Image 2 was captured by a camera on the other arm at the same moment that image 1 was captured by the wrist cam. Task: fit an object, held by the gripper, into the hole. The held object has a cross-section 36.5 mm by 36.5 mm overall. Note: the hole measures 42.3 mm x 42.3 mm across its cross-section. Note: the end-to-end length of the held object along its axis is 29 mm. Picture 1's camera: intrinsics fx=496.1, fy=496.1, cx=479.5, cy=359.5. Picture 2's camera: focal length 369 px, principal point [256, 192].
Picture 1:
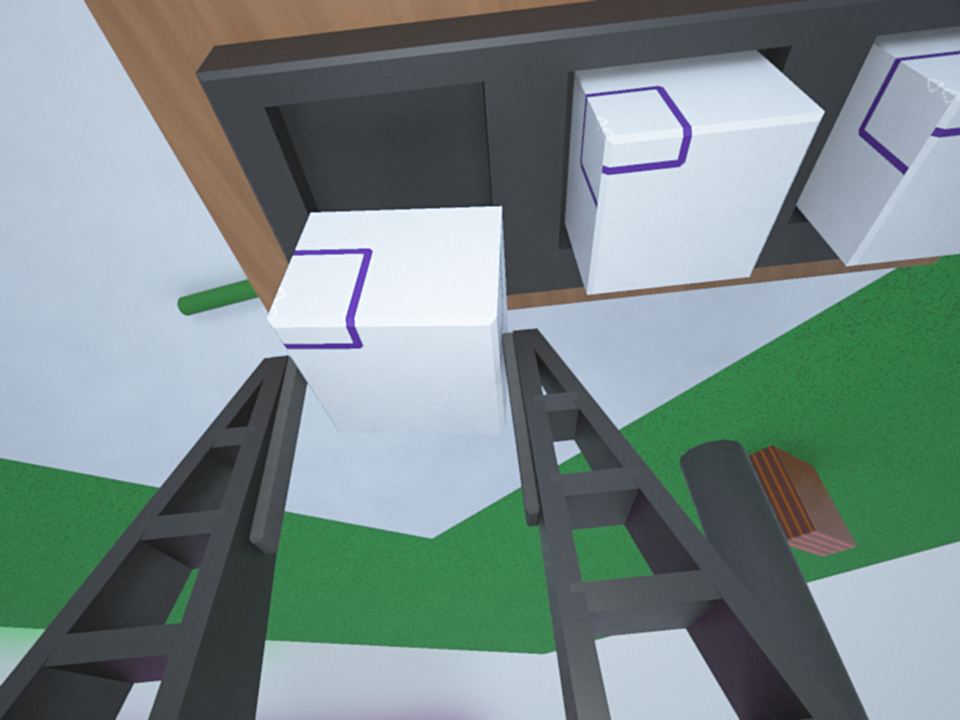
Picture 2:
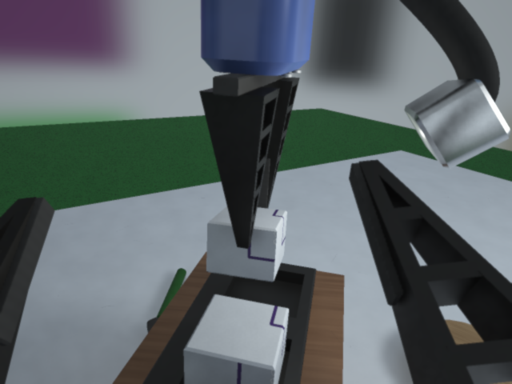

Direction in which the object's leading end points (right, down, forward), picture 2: [-0.05, 0.97, 0.24]
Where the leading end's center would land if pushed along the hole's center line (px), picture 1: [421, 230]
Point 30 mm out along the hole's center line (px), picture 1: [392, 283]

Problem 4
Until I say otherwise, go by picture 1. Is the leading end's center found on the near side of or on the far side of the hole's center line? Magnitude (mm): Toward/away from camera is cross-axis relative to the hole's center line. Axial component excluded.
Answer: Far side, 10 mm

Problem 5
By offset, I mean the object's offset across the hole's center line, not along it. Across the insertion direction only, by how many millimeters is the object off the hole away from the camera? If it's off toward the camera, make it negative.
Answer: +10 mm
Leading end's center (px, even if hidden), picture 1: [421, 277]
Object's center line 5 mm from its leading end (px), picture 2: [248, 255]
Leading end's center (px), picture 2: [247, 263]

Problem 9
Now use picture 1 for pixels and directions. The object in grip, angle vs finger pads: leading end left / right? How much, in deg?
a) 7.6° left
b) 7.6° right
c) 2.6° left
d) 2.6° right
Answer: b
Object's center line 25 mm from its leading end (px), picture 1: [405, 370]

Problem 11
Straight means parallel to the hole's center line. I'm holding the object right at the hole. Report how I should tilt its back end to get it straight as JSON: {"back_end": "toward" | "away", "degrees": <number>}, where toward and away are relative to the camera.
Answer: {"back_end": "toward", "degrees": 3.2}
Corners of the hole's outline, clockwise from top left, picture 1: [263, 107], [484, 81], [496, 256], [332, 275]

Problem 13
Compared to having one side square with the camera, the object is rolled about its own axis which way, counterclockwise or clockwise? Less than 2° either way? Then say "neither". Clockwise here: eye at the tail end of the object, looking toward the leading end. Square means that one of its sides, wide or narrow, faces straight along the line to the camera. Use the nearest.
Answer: Counterclockwise
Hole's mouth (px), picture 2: [265, 287]
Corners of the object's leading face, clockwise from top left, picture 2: [227, 248], [282, 256], [271, 281], [208, 272]

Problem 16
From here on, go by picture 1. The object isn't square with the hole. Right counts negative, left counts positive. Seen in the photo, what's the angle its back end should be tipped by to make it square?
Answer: -7.1°

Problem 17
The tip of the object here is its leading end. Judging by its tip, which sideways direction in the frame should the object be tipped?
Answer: Left
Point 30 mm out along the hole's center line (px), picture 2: [268, 243]
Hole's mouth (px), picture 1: [397, 192]
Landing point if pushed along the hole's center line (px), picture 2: [246, 288]
